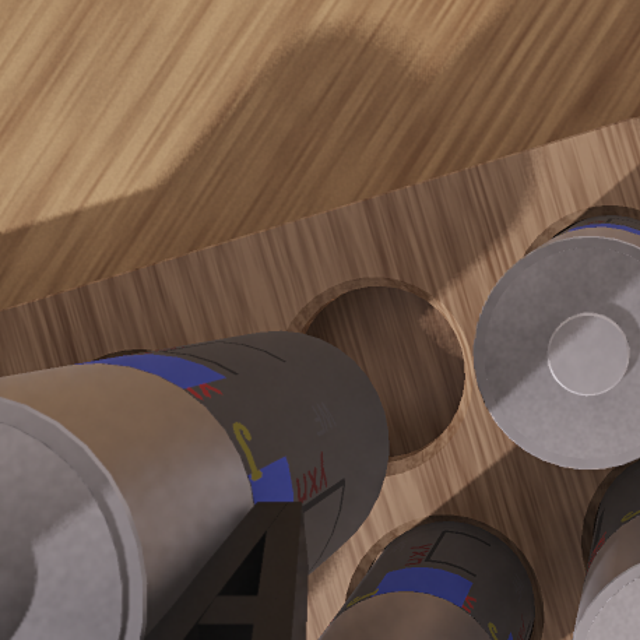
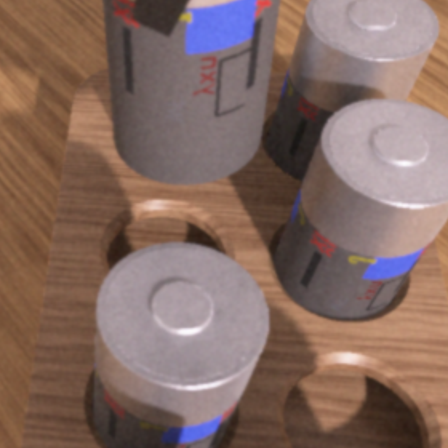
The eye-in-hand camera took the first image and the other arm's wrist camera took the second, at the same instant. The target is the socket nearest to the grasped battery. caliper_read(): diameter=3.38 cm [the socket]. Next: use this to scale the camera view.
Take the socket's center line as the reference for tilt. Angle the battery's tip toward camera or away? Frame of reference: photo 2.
away

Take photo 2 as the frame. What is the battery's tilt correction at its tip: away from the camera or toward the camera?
The tip needs 2° away from the camera.

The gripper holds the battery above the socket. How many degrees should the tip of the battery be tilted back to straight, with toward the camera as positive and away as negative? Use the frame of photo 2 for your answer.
-2°

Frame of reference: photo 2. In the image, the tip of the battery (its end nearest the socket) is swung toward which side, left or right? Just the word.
right

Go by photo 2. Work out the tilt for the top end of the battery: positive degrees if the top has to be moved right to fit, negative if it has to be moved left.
+6°
